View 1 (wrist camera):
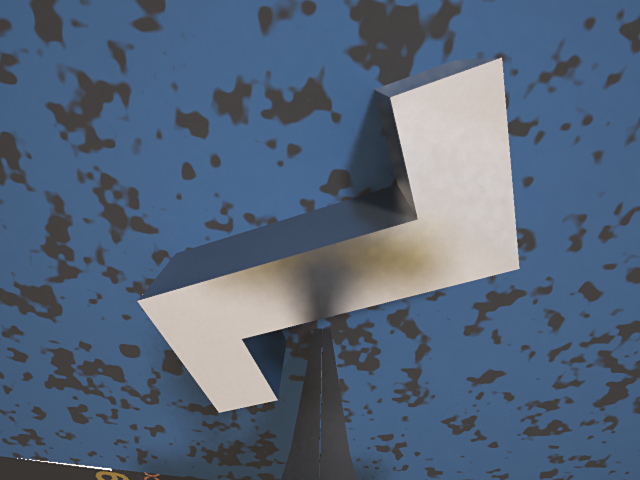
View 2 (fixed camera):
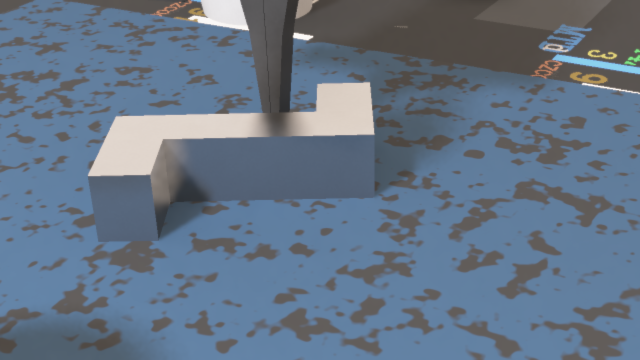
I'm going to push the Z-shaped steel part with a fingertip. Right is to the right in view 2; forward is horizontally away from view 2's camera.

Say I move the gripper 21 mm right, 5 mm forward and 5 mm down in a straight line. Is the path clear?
No
